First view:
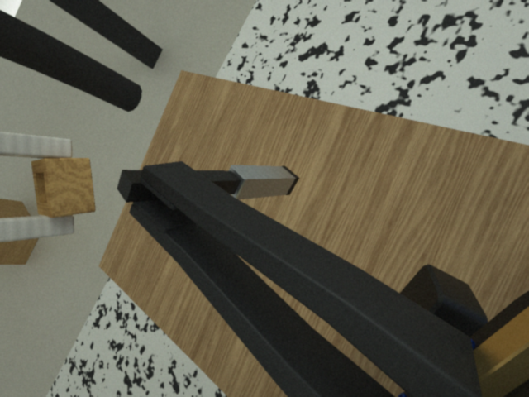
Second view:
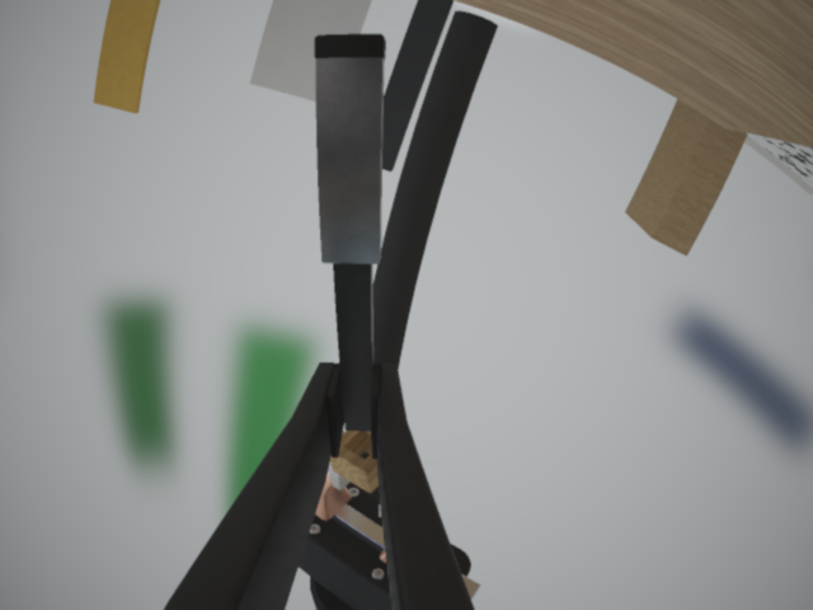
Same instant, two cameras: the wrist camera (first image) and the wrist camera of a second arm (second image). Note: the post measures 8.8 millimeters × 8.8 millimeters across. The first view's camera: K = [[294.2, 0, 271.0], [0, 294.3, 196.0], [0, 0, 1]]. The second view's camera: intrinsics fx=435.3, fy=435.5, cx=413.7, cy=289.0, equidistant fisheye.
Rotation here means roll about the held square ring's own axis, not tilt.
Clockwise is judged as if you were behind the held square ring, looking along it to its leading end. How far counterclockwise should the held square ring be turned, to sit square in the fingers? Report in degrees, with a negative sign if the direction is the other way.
0
